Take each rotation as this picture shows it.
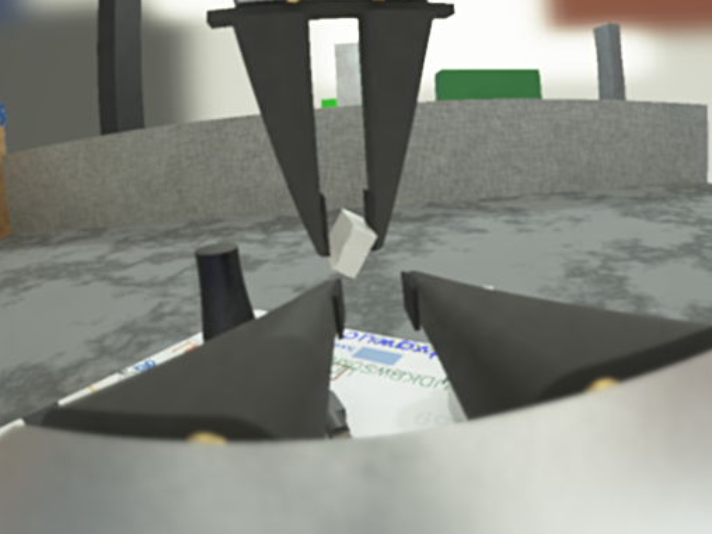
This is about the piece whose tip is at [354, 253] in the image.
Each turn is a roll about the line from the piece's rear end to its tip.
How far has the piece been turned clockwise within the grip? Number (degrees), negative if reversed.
32

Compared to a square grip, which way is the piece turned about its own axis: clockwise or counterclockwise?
clockwise
